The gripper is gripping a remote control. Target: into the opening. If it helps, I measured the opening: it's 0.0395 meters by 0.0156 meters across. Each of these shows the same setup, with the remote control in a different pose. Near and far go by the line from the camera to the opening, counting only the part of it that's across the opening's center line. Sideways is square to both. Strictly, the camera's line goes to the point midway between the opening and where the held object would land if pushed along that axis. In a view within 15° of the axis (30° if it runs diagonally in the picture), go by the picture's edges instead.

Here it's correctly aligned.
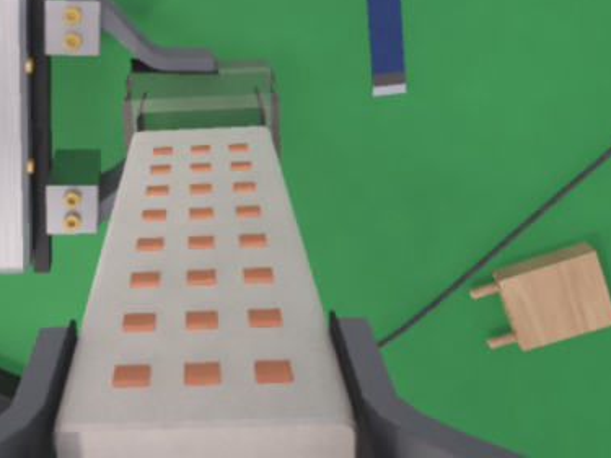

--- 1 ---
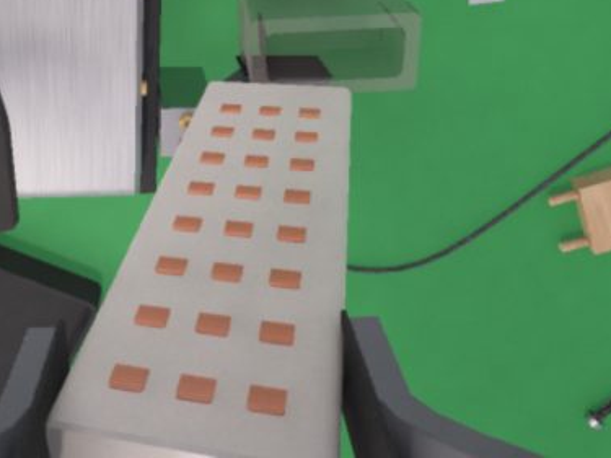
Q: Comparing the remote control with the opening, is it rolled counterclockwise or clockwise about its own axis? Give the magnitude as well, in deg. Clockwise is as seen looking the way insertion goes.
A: 0 deg
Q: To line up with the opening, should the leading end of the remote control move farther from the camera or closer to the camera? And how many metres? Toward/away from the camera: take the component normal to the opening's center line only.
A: closer, 0.0022 m
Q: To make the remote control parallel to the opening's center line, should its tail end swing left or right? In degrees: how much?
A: right, 12 deg
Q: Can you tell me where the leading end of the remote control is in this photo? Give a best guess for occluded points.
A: (277, 107)
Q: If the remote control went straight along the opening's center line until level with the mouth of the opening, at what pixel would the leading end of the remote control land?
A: (272, 85)
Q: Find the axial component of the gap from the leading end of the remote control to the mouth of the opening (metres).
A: 0.0144 m

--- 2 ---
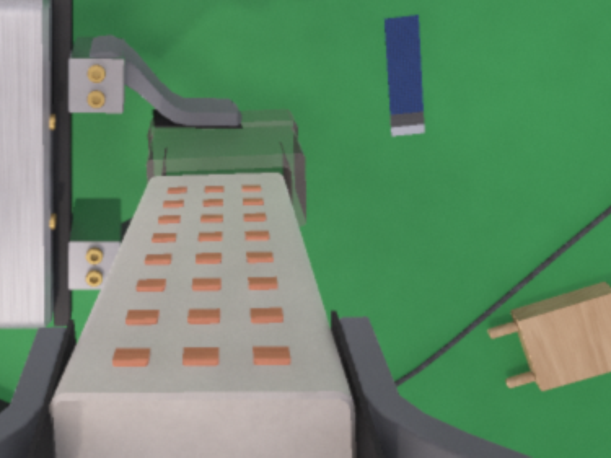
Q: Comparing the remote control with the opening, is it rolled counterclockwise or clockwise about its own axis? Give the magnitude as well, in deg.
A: 0 deg
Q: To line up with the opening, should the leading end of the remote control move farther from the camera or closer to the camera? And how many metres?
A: farther, 0.0032 m
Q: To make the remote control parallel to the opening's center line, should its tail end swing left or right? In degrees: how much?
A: right, 2 deg
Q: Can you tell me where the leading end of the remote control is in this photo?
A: (216, 199)
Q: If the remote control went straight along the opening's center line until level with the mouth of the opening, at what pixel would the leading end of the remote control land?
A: (215, 184)
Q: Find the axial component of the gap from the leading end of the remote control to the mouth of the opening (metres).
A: 0.0103 m

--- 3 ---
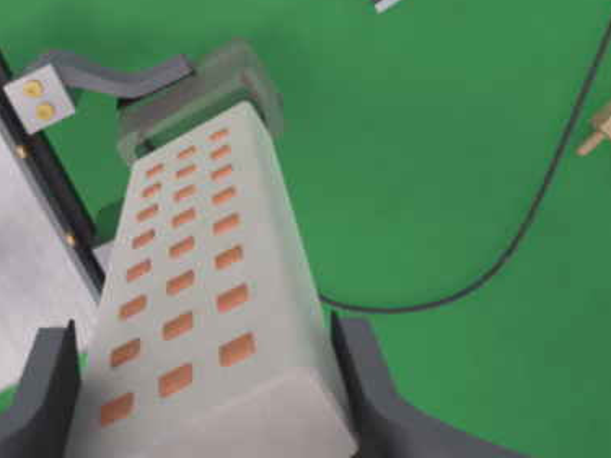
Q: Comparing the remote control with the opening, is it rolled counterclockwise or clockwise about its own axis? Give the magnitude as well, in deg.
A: 0 deg
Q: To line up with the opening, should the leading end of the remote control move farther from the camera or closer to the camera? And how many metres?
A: closer, 0.0003 m
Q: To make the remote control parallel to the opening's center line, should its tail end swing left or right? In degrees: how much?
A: 0 deg
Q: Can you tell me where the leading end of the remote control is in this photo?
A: (201, 152)
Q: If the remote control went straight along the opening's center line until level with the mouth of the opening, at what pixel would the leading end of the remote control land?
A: (201, 138)
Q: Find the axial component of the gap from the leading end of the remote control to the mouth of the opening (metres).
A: 0.0114 m

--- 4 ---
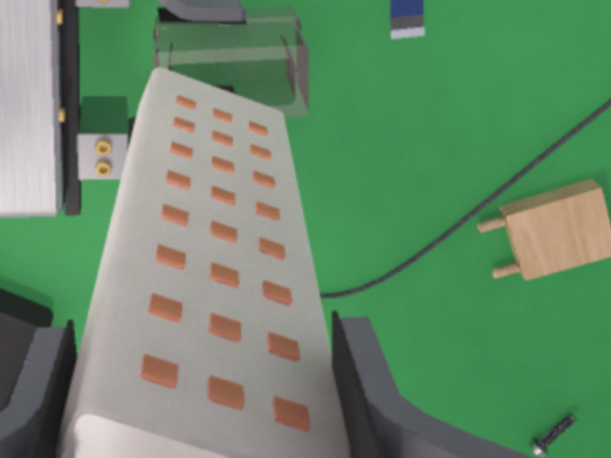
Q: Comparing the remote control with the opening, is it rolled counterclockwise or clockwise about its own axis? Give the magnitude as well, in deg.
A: clockwise, 24 deg
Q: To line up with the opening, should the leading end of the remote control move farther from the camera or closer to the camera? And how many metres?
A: farther, 0.0024 m
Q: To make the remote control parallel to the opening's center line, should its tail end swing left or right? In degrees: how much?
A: right, 2 deg
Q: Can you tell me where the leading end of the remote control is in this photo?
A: (211, 110)
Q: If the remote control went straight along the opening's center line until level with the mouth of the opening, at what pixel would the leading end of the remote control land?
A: (209, 80)
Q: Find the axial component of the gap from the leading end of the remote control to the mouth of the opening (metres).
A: 0.0234 m

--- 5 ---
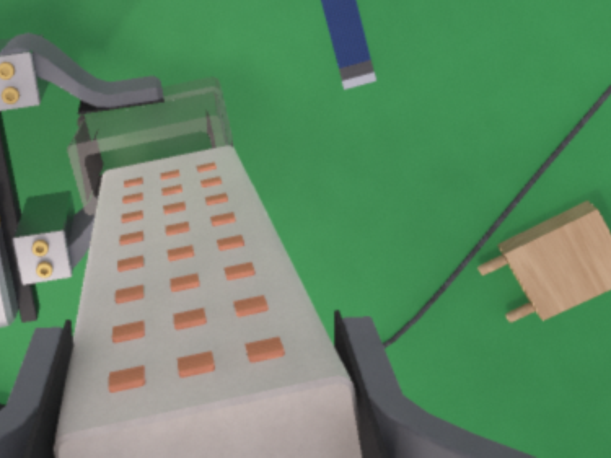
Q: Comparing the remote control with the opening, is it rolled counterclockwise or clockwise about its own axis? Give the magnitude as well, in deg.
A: clockwise, 2 deg
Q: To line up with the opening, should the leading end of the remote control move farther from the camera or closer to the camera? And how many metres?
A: farther, 0.0021 m
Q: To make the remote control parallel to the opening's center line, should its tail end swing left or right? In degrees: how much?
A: left, 4 deg
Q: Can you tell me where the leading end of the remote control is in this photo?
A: (172, 181)
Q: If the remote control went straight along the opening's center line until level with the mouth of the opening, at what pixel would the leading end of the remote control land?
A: (174, 162)
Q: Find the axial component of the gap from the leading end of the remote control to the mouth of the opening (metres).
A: 0.0141 m

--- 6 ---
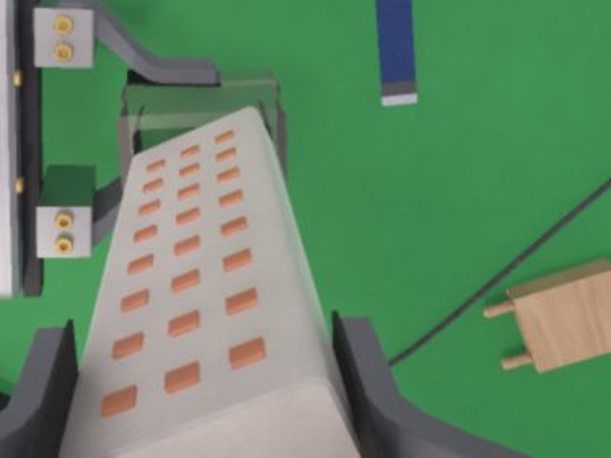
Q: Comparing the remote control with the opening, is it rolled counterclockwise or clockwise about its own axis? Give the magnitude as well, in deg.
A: counterclockwise, 22 deg
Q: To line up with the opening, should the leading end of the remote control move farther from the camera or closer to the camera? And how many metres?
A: farther, 0.0001 m
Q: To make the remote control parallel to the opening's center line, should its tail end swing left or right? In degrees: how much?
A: 0 deg
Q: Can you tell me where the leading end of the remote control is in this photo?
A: (202, 152)
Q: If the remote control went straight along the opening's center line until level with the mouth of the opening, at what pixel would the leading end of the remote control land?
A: (202, 152)
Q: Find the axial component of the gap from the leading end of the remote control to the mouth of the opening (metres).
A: 0.0004 m

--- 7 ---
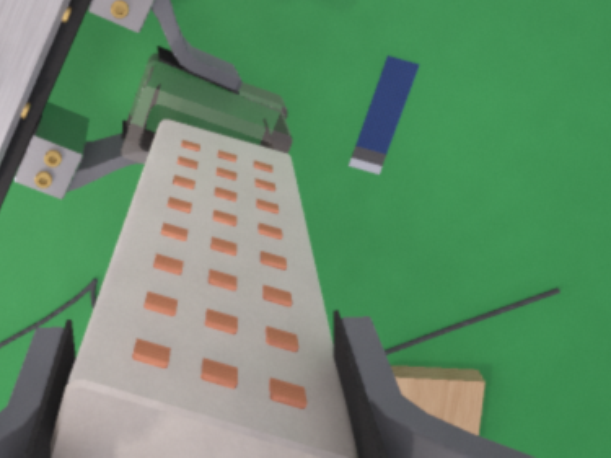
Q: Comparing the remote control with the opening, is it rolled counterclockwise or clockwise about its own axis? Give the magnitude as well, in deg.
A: counterclockwise, 4 deg
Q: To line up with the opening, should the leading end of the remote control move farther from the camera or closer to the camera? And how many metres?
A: farther, 0.0007 m
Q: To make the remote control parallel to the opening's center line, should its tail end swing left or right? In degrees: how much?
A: right, 2 deg
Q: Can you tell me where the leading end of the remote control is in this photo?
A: (220, 159)
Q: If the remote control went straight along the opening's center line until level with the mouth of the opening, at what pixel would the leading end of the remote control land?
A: (219, 144)
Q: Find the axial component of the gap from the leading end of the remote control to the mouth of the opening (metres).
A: 0.0122 m
